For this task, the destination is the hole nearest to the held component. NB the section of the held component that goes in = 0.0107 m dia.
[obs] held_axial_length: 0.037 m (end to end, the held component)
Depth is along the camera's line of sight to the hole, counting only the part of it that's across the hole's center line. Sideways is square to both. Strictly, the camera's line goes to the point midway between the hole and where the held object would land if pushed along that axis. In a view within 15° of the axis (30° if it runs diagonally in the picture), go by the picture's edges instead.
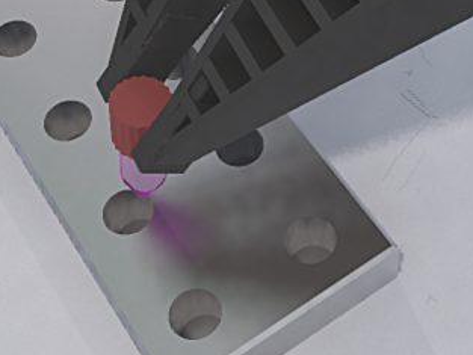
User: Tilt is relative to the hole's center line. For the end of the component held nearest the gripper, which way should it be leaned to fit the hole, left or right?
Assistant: left

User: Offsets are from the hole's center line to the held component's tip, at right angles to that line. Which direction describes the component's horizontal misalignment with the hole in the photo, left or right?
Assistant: Right

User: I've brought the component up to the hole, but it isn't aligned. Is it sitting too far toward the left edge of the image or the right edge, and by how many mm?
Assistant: The right edge, 5.3 mm

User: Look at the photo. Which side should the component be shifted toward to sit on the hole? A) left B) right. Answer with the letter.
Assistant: A

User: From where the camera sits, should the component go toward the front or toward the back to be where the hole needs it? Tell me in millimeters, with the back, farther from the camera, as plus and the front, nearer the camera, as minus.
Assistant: -1.8 mm
